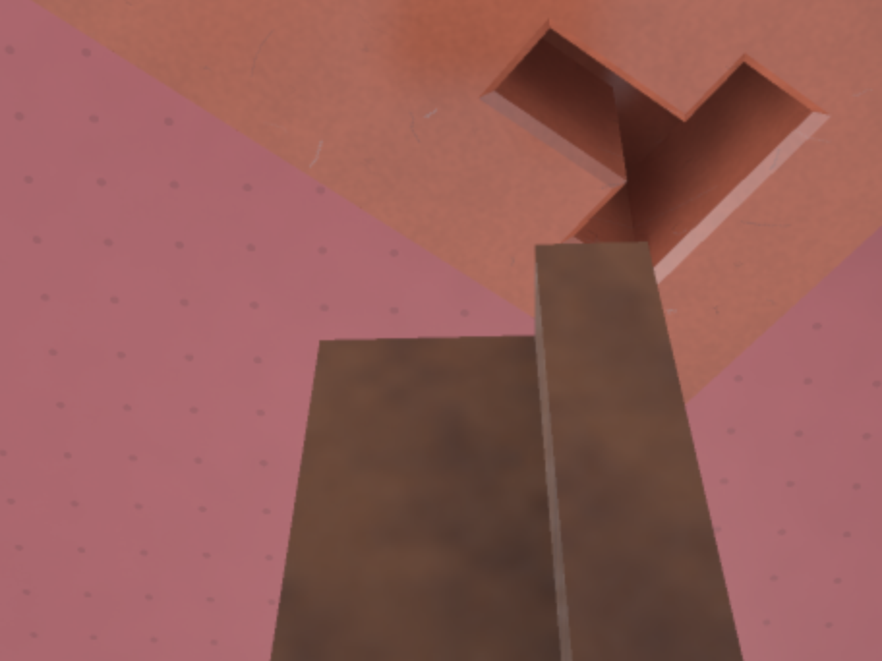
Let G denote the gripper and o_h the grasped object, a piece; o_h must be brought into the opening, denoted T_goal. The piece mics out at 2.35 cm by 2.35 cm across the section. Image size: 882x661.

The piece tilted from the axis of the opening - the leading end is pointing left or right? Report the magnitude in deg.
2 deg left

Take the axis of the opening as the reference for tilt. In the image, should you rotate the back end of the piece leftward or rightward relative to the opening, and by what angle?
Leftward, 2°

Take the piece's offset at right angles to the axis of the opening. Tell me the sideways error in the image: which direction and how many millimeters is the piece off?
Left, 12.8 mm
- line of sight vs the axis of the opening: 32 deg

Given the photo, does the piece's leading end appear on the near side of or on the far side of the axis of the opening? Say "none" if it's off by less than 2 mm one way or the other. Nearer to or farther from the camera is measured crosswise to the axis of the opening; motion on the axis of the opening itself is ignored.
far side

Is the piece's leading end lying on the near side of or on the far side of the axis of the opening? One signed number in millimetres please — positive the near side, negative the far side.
-4.1
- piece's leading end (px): (482, 378)
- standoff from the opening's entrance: 25.6 mm
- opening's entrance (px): (626, 136)
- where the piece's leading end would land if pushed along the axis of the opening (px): (488, 182)

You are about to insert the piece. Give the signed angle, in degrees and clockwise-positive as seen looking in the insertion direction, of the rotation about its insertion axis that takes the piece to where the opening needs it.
+38°

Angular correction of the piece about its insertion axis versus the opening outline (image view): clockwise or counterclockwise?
clockwise
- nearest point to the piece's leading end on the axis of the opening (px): (655, 326)
